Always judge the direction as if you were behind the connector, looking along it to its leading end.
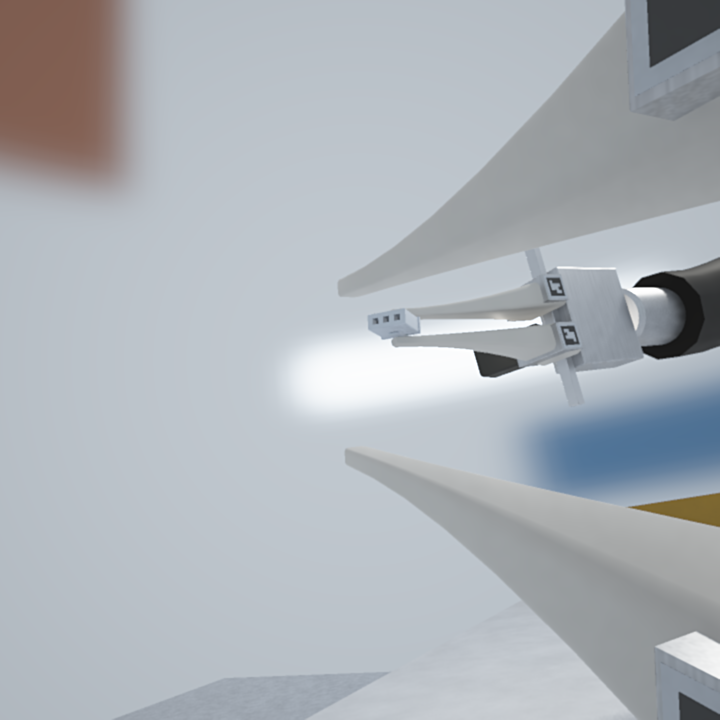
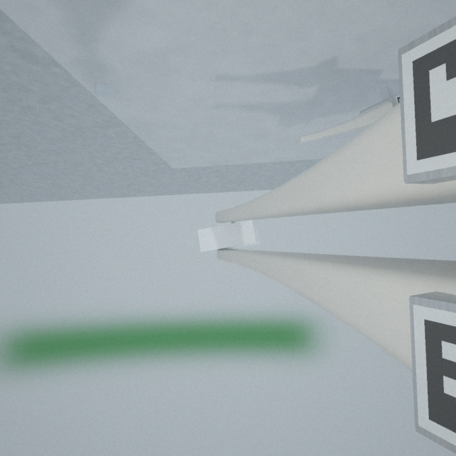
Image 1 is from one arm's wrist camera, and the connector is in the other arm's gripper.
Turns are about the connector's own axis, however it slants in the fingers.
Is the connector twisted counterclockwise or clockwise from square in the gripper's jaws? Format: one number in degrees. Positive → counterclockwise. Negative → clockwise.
8
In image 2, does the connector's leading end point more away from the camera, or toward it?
Away
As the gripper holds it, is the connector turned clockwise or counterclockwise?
Counterclockwise
